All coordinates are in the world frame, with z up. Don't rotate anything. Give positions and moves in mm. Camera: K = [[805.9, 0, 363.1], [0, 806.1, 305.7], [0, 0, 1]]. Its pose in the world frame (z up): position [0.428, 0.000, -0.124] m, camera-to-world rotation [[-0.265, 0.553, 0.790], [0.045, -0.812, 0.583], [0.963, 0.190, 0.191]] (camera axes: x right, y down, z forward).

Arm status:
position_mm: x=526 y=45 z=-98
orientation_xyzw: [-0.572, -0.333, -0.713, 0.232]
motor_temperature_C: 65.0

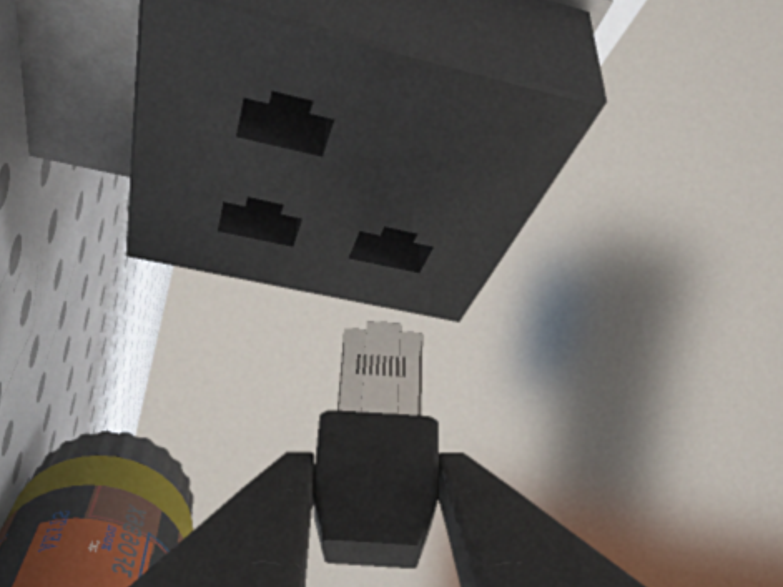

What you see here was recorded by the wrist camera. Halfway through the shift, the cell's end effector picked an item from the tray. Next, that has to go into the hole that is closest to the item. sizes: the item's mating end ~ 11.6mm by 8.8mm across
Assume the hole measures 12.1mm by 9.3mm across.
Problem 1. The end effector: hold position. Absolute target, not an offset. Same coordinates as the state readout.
x=526 y=45 z=-98

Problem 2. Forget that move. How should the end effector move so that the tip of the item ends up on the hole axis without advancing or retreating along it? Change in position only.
x=-3 y=0 z=0
